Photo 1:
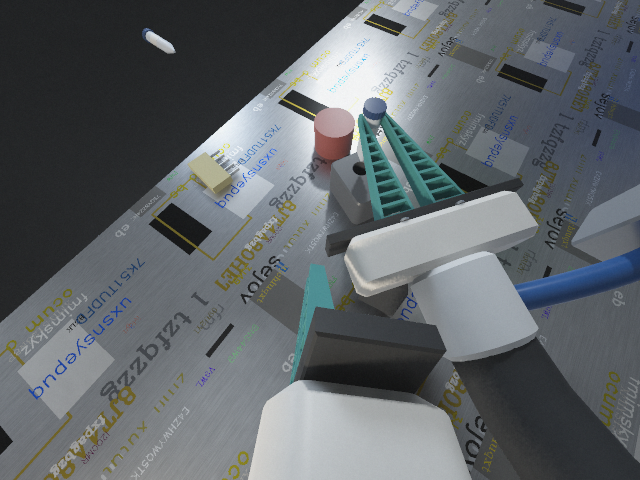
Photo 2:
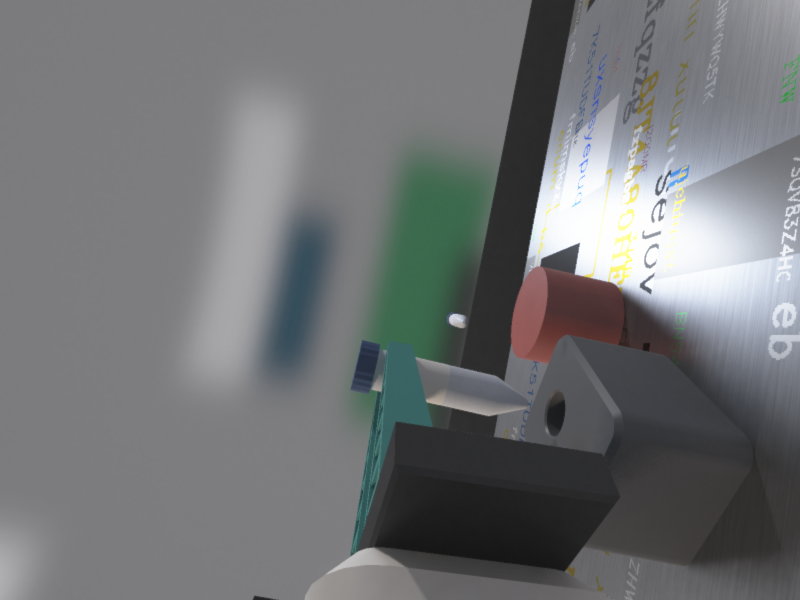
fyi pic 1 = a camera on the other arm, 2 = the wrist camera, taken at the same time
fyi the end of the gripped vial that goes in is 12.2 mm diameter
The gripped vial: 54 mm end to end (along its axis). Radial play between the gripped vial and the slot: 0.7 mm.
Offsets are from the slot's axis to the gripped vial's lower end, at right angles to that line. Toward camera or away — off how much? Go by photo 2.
1.3 mm away from the camera.

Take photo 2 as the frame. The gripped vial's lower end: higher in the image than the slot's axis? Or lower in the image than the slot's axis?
Higher

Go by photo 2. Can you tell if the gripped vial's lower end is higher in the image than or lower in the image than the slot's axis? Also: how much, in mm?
1.2 mm higher

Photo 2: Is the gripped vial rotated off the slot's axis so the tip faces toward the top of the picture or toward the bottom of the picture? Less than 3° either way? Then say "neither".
neither

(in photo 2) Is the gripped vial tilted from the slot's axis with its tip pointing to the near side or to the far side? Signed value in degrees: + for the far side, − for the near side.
1
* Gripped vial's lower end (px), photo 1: (361, 160)
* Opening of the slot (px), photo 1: (361, 168)
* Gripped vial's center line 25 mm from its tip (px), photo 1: (367, 137)
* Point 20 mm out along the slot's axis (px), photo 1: (364, 152)
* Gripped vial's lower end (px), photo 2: (526, 403)
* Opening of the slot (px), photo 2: (554, 413)
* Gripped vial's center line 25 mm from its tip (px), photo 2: (447, 385)
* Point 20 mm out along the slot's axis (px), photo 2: (491, 400)
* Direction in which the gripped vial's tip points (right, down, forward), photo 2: [0.97, 0.23, 0.07]
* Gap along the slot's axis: 8.7 mm
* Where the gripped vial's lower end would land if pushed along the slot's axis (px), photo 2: (553, 409)
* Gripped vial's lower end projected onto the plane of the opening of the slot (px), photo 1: (360, 166)
